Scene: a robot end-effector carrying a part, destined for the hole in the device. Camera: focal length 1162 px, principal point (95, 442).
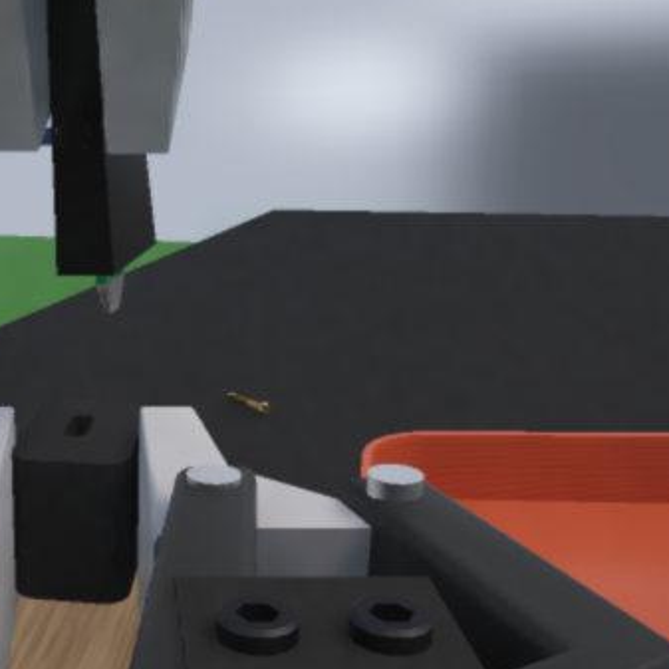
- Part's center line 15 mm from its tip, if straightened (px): (112, 164)
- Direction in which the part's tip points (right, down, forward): [0.08, 0.93, 0.35]
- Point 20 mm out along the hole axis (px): (76, 243)
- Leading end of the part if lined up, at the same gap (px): (77, 307)
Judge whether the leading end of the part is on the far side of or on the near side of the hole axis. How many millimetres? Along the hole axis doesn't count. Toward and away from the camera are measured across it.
Near side, 1.1 mm
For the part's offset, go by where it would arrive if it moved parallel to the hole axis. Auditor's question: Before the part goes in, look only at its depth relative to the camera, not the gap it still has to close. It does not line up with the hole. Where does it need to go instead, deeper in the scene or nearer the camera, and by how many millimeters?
Deeper in the scene, 1.1 mm
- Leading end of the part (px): (112, 309)
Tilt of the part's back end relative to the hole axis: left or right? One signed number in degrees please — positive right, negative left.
-4
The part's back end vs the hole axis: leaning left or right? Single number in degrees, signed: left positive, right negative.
4
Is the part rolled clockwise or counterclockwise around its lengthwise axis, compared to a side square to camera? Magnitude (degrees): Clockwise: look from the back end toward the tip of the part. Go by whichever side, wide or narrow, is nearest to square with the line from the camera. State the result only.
Clockwise, 19°
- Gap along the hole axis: 13.2 mm
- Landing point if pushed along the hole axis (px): (112, 427)
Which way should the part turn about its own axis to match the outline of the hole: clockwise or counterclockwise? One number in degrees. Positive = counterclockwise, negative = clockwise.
9
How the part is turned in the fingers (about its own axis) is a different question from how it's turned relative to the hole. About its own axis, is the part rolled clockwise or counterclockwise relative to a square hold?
Clockwise
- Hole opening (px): (78, 424)
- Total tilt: 4°
